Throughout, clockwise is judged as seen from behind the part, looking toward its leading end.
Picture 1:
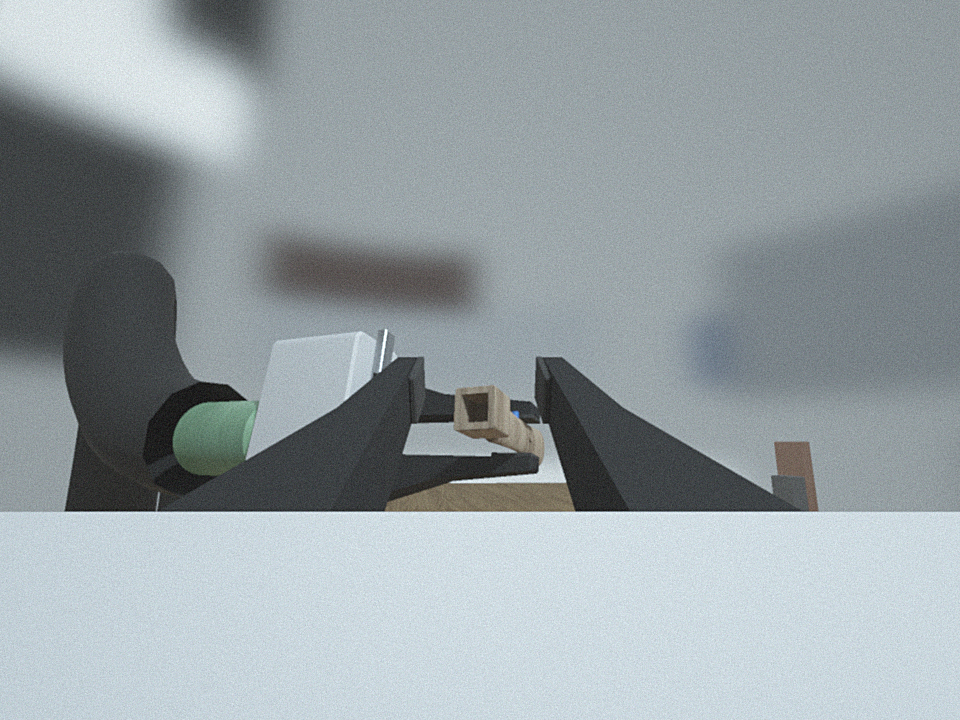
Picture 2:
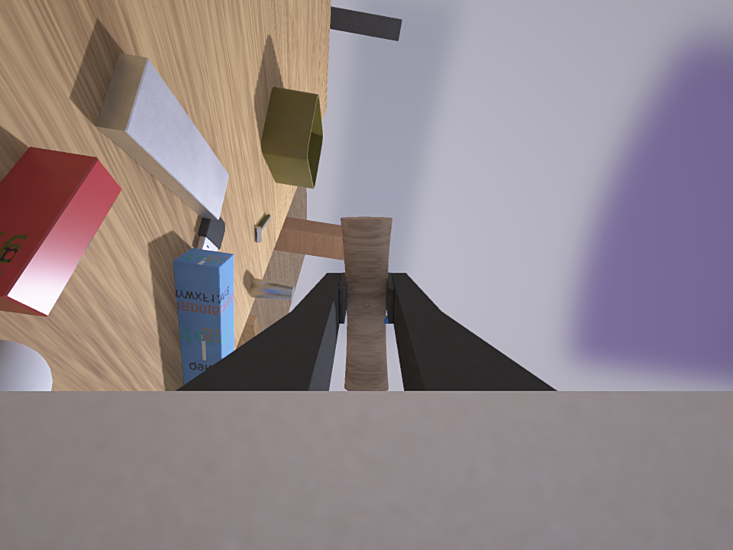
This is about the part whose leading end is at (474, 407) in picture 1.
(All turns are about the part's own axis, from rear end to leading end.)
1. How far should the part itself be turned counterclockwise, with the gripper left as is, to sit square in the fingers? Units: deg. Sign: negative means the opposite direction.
2

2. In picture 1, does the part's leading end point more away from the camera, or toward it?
toward
